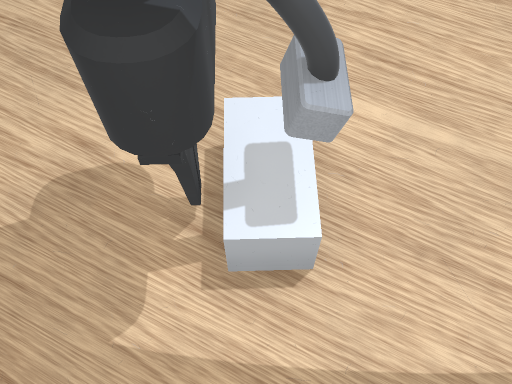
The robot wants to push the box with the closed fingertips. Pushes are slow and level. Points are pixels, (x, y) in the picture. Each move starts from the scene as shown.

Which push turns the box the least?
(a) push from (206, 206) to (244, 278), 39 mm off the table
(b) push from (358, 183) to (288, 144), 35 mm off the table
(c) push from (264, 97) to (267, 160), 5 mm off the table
(c)
